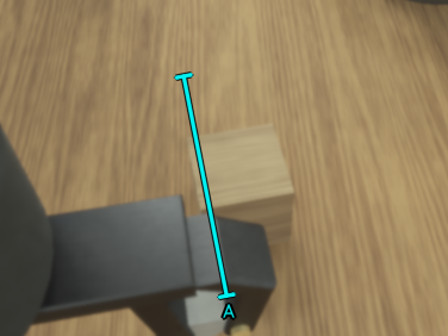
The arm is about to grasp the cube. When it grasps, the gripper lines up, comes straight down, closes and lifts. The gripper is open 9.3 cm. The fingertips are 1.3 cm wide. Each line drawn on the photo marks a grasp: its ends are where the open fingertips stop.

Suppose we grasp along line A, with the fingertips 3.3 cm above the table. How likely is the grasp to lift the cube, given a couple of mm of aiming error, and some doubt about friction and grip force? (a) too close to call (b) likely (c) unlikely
c
